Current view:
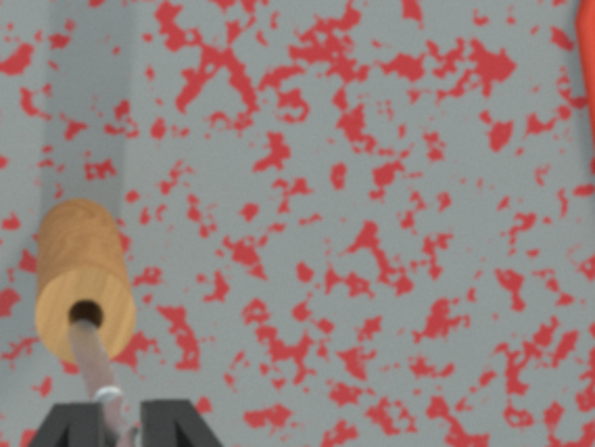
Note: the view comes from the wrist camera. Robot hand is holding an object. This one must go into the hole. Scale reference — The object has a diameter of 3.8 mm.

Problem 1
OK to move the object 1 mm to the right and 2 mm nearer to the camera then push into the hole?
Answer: Not yet. Tilt the object's back end 5.2° to the left, pivoting on its leading end. Then make that move, and slide it straight in.
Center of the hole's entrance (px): (85, 317)
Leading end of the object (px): (82, 334)
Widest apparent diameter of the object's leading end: 30 px
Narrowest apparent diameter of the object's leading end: 29 px
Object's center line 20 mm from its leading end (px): (102, 385)
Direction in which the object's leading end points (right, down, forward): [-0.08, -0.21, 0.97]
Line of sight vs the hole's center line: 16.1°
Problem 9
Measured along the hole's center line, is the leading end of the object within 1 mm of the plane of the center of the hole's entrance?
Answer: Yes
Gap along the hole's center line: 0 mm
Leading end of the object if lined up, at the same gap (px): (85, 317)
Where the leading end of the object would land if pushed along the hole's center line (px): (82, 333)
